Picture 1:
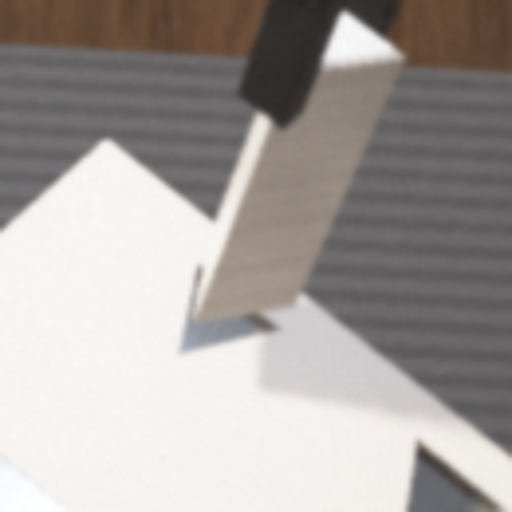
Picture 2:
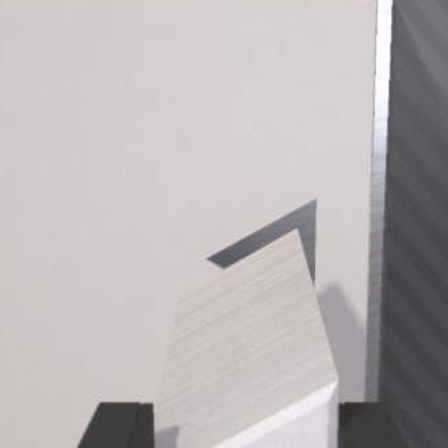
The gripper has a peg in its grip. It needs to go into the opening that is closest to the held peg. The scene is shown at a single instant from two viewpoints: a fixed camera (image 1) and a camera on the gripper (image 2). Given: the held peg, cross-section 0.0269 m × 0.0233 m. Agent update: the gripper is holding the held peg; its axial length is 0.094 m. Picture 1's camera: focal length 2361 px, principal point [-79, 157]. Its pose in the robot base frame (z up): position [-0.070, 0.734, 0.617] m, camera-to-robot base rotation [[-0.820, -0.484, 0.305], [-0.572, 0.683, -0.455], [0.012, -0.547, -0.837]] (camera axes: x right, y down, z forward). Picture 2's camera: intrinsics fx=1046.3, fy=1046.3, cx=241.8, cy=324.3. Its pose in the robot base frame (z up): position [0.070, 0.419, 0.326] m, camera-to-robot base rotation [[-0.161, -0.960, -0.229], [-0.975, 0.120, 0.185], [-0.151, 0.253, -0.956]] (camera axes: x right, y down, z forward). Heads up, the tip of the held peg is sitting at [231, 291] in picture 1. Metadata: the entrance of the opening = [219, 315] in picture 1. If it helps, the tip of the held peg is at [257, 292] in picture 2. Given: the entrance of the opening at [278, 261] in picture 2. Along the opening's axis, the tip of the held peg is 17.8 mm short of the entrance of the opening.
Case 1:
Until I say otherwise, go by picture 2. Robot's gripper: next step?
Swing the peg's back end 9° left, pivoting on its tip. Move the peg 2.1 mm right and 3.0 mm up in the image. Then slide it straight in.
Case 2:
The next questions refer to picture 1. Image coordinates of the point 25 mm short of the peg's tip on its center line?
[256, 230]
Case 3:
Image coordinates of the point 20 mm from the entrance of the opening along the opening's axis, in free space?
[228, 274]
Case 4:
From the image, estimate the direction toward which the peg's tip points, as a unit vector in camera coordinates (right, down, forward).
[-0.13, 0.62, 0.77]
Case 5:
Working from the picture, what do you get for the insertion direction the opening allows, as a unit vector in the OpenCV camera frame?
[-0.01, 0.55, 0.84]
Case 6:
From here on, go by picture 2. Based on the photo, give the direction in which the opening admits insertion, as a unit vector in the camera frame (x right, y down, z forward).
[0.15, -0.25, 0.96]
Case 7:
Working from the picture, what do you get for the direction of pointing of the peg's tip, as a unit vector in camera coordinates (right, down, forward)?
[0.00, -0.27, 0.96]
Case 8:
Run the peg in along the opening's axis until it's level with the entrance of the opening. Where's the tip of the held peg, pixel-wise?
[268, 274]
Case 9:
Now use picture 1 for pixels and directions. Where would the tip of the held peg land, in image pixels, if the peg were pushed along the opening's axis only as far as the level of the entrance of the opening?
[222, 327]
